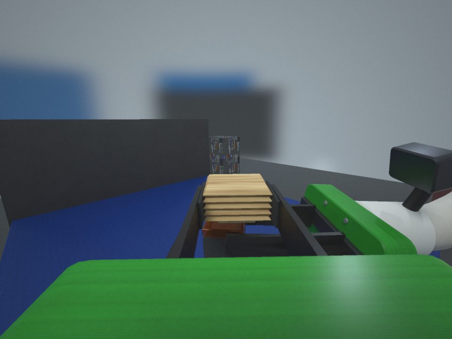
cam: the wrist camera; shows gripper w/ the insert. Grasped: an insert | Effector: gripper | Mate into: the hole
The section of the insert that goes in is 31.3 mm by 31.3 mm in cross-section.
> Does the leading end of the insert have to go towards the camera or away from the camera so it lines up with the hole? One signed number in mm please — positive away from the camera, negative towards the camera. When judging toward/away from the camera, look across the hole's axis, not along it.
11.6
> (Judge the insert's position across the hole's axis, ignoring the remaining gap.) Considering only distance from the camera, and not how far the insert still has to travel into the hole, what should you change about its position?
Move it farther from the camera
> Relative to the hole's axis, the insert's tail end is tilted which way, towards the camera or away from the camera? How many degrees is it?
away, 3°
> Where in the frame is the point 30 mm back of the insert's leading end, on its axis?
[235, 183]
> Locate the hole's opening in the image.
[225, 219]
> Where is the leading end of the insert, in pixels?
[235, 214]
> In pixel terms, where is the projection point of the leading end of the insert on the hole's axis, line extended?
[225, 208]
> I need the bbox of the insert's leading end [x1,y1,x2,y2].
[218, 206, 254, 223]
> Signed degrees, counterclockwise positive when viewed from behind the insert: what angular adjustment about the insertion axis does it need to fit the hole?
-8
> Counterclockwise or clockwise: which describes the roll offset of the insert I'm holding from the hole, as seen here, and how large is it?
Counterclockwise, 8°.
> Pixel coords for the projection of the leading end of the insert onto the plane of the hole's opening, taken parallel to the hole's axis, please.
[235, 225]
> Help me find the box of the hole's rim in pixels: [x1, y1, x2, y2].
[205, 209, 242, 230]
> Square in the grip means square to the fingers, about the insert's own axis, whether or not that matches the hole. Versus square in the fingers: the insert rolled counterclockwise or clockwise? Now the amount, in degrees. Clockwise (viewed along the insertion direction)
0°
